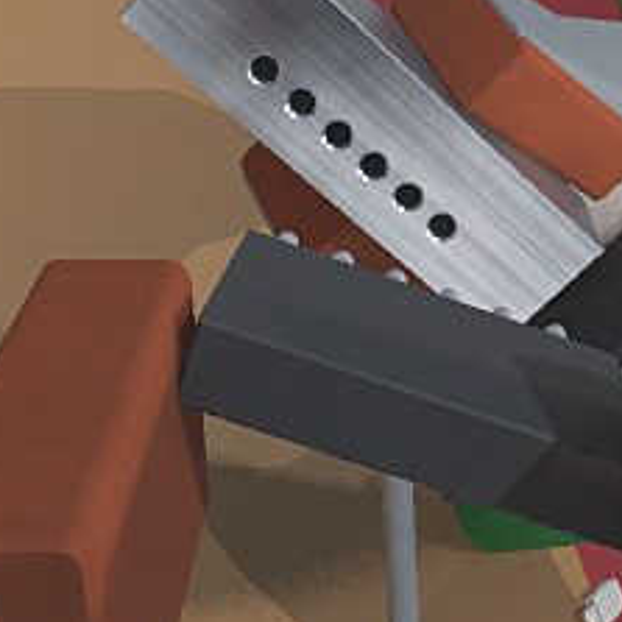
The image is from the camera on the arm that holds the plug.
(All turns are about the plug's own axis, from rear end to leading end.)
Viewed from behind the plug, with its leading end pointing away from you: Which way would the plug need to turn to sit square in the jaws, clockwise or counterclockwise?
counterclockwise
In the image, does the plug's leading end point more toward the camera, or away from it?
away
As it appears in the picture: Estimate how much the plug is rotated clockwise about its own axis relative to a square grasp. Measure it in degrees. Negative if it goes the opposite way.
19.1
